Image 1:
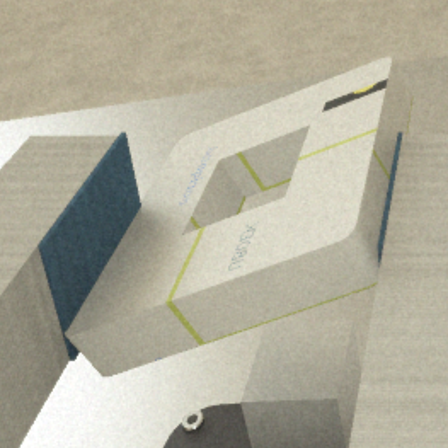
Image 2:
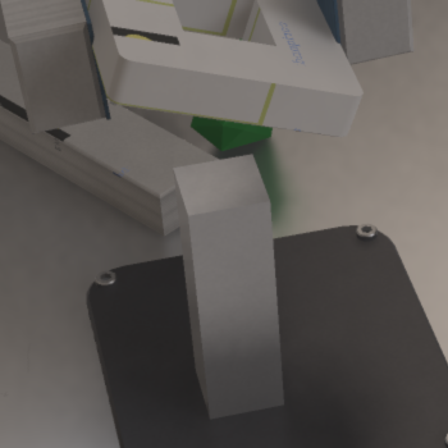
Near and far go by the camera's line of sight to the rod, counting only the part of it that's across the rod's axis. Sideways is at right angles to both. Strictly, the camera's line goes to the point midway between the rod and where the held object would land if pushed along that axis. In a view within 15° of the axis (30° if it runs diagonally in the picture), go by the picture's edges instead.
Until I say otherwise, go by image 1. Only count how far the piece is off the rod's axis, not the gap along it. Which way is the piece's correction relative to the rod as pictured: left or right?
Left
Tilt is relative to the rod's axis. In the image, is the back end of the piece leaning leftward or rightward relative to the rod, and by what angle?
Leftward, 19°
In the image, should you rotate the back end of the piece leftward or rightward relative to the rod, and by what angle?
Rightward, 19°
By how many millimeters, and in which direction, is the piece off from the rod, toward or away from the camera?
1 mm away from the camera
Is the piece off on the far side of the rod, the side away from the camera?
Yes
